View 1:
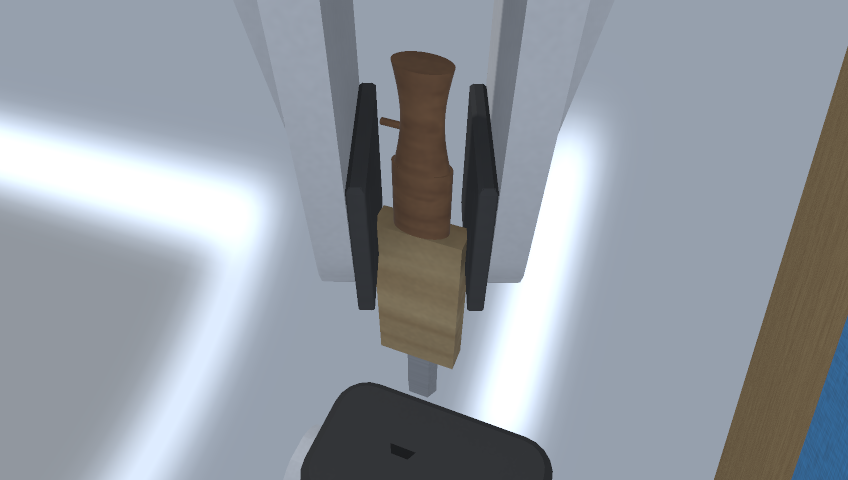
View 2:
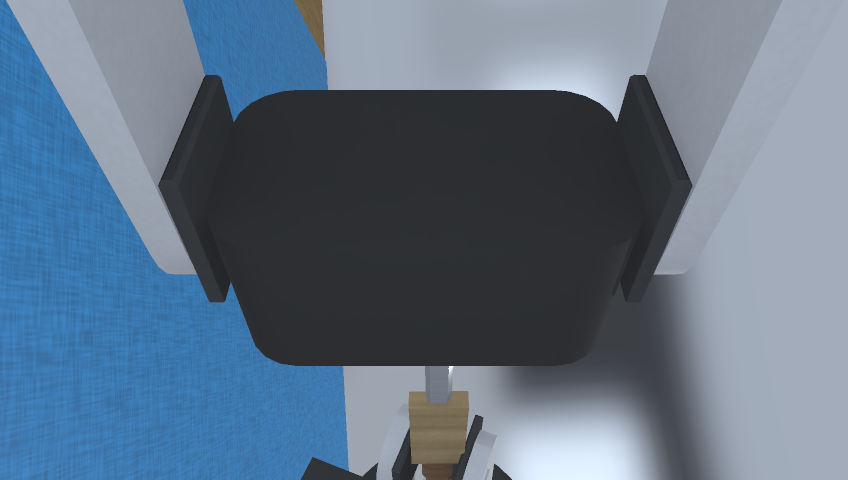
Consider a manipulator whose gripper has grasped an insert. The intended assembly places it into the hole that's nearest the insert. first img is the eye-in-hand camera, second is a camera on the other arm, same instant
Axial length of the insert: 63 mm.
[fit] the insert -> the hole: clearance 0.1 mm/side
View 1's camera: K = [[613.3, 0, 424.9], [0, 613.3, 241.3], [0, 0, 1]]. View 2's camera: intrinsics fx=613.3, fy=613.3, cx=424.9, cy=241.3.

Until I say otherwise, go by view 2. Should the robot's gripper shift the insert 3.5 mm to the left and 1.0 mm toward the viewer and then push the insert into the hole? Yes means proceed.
No. That move goes the wrong way. Move the insert 3.5 mm to the right and 1.0 mm toward the viewer. Then push it straight in.
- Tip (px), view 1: (420, 390)
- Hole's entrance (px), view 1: (401, 452)
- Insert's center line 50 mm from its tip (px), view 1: (422, 165)
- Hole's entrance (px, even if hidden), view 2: (465, 284)
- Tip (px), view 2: (439, 364)
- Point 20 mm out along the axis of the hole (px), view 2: (459, 355)
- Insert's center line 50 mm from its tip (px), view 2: (437, 472)
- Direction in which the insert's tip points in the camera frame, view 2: [-0.01, -0.67, -0.74]
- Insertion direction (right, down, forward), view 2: [0.00, -0.67, -0.75]
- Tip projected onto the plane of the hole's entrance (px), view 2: (442, 277)
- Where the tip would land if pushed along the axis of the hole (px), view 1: (419, 452)
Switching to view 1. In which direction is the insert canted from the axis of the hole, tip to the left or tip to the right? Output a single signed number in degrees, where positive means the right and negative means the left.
+0.3
